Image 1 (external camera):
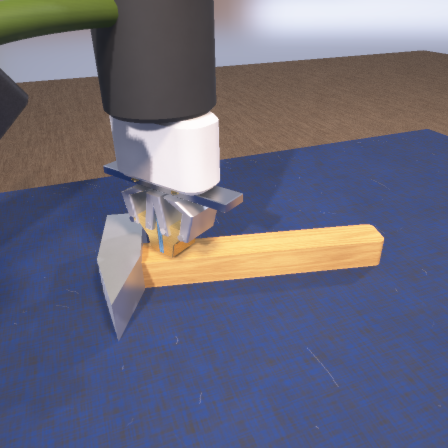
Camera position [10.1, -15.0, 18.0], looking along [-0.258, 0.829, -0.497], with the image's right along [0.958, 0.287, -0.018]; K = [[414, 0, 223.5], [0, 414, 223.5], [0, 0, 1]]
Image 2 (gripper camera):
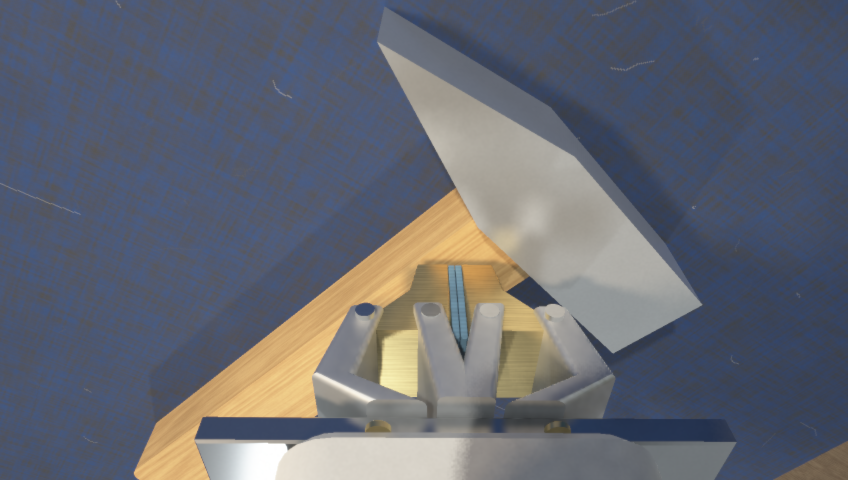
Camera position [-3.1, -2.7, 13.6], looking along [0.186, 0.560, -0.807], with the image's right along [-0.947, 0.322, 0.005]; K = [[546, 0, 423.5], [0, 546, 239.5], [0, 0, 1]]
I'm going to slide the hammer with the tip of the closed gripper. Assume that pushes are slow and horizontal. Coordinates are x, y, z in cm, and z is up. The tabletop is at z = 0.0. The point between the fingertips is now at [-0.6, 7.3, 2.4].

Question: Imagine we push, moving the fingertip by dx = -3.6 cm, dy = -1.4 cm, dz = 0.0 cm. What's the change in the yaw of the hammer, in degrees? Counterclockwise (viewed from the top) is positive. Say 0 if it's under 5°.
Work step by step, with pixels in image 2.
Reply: The push goes from [452, 298] to [574, 223].
In image 2, it goes mostly right.
The center of mass is at [526, 226]. Projected to the push's height, it's at [532, 248].
The push's line passes through the center of mass.
Pushing right, through the center of mass, slides it with almost no turn.
Answer: 0
